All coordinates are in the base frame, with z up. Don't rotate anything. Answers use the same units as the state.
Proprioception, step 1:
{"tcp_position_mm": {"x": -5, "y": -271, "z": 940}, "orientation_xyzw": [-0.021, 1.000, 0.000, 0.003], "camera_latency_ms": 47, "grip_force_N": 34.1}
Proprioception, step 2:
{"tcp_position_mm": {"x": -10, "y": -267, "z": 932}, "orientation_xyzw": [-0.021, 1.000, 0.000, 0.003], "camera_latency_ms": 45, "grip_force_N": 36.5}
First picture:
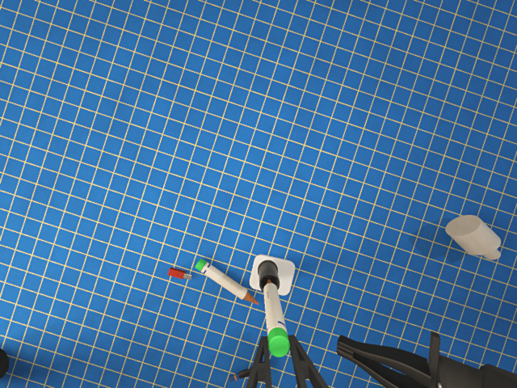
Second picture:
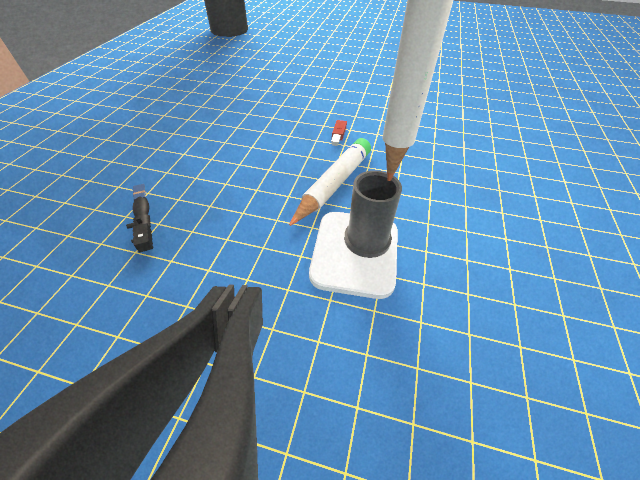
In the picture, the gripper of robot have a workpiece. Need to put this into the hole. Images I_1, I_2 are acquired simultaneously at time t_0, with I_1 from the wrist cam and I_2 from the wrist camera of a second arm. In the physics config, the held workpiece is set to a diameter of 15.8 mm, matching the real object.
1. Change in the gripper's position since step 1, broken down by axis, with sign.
{"x": -5, "y": 4, "z": -8}

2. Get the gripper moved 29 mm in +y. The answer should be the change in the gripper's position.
{"x": 0, "y": 29, "z": 0}

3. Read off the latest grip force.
36.5 N
